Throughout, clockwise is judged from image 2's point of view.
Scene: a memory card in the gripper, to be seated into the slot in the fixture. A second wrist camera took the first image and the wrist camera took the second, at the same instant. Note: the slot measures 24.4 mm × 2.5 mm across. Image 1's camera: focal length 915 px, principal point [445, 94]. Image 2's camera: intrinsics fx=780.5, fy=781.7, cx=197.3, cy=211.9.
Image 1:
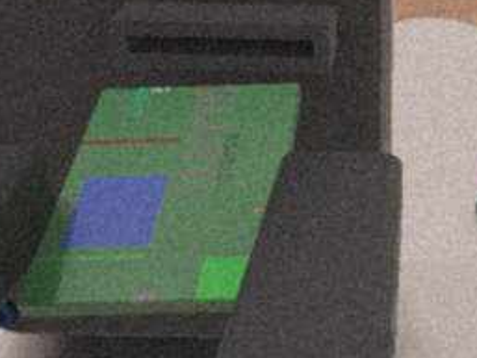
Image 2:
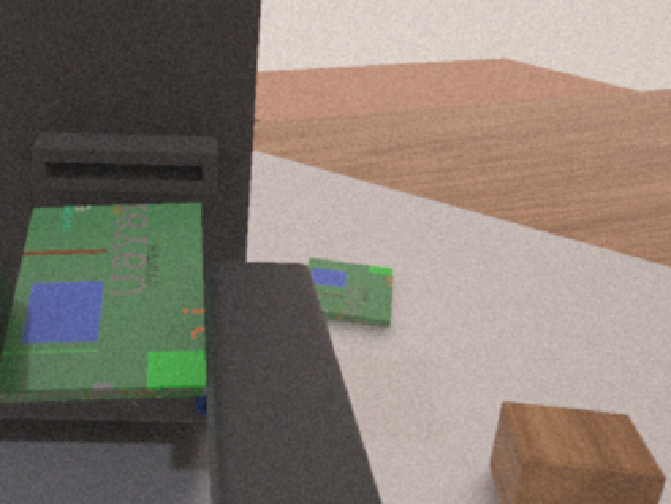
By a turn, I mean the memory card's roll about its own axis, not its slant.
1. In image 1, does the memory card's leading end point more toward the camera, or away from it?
away

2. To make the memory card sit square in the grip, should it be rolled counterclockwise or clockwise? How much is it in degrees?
clockwise, 4 deg
